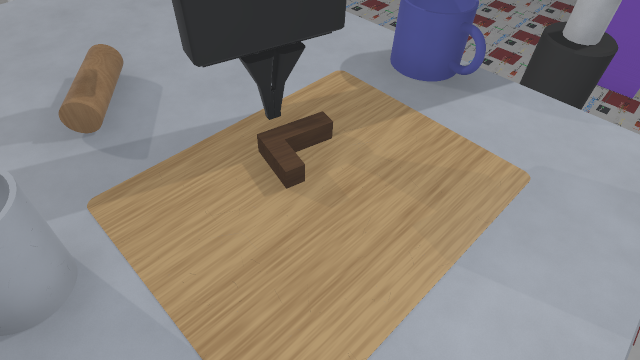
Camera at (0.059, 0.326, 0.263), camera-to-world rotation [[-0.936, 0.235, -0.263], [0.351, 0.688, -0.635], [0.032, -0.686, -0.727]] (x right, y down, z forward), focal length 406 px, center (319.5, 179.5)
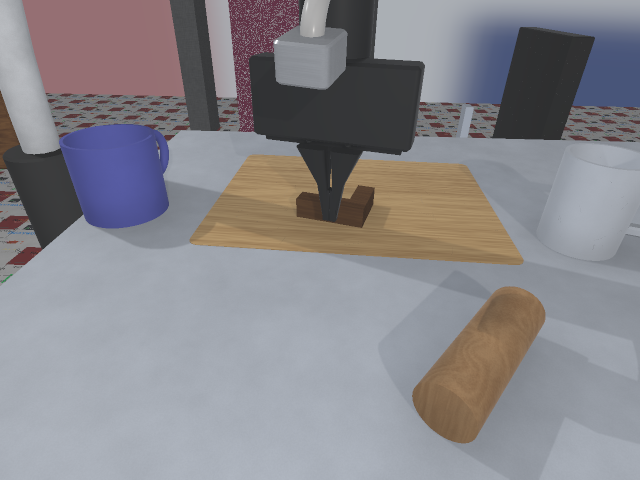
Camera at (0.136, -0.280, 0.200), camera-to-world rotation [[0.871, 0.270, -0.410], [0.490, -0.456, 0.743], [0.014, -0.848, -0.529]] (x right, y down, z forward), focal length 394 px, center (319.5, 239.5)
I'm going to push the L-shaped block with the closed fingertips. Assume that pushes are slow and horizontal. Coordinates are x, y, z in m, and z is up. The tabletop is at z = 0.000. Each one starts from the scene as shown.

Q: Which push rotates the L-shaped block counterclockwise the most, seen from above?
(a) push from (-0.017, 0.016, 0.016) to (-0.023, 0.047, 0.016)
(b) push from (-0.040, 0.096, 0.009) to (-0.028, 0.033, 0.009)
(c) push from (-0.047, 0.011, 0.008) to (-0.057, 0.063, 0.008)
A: (b)
